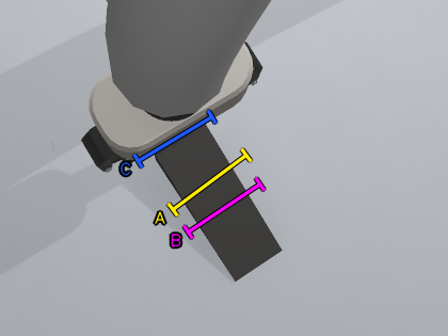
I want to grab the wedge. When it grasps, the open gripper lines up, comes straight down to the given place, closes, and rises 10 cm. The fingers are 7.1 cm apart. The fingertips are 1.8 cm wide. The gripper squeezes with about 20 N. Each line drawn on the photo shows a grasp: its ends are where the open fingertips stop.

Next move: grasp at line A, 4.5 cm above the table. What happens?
The fingers miss it, and close on air.
